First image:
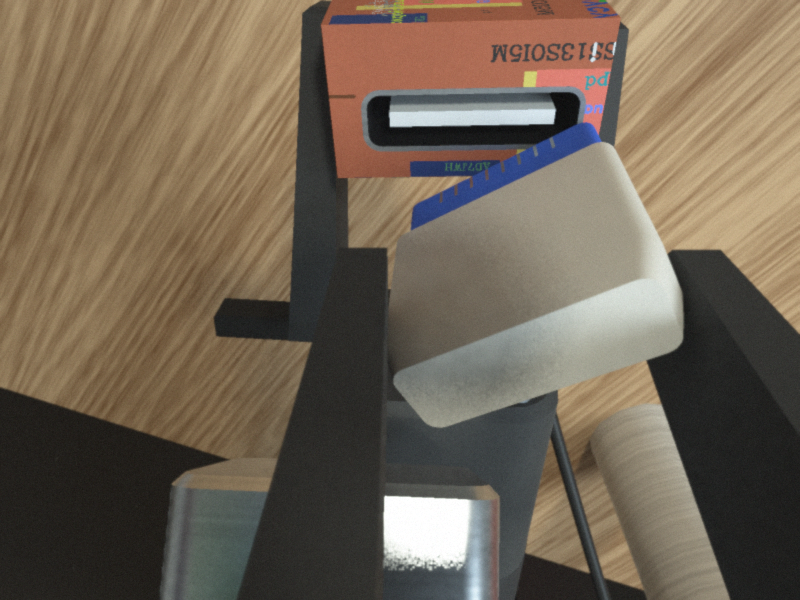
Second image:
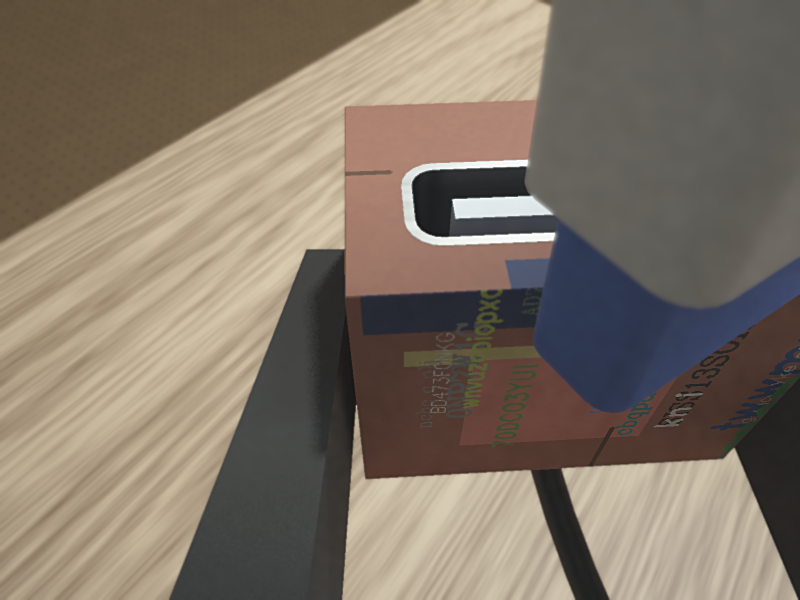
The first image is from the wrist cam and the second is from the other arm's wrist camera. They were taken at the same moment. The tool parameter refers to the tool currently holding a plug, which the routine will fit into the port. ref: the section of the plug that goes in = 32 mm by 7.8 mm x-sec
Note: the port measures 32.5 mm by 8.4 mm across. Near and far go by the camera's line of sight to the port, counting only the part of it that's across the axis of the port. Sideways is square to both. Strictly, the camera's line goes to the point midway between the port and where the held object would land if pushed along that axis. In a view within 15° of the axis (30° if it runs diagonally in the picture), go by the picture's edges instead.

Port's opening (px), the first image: [471, 120]
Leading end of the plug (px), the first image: [504, 184]
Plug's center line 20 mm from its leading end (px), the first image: [514, 251]
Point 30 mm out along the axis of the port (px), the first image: [487, 226]
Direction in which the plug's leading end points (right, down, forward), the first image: [0.07, -0.62, 0.78]
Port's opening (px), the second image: [606, 195]
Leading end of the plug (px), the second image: [729, 274]
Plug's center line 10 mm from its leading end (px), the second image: [793, 158]
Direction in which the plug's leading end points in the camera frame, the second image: [0.04, 0.65, 0.76]
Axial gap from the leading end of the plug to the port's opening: 1.4 mm
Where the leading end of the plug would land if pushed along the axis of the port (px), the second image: [721, 287]
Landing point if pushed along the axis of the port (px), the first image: [503, 179]
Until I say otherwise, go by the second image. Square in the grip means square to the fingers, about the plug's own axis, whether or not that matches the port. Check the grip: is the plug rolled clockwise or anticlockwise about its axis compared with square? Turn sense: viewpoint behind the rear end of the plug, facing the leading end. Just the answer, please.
Anticlockwise
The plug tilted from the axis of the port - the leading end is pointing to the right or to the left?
Right
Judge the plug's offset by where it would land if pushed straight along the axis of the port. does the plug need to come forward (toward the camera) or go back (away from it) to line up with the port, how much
back, 5.4 mm
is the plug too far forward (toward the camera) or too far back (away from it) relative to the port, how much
too far forward, 5.4 mm
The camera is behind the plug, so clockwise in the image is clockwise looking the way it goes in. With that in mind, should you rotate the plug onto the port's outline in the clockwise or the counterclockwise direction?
Rotate it in the clockwise direction.
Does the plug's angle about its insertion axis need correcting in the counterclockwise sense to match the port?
No.
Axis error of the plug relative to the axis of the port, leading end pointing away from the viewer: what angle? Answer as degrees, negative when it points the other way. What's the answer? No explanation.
0
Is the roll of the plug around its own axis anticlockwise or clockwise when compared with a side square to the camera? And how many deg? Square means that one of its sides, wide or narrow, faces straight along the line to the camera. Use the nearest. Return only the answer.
Clockwise, 20 deg
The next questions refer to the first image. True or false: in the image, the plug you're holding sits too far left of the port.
False
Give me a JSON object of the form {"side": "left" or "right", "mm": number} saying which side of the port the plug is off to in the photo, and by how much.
{"side": "right", "mm": 3.3}
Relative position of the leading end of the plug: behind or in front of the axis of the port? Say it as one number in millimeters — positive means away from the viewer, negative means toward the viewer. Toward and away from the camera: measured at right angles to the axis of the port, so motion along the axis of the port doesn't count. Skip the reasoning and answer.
+11.4
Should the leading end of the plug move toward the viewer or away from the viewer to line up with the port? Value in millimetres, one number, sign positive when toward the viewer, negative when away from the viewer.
+11.4
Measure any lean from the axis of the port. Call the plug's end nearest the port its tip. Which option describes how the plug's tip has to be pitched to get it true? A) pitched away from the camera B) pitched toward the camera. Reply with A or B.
B
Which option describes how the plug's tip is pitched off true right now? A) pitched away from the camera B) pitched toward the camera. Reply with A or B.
A
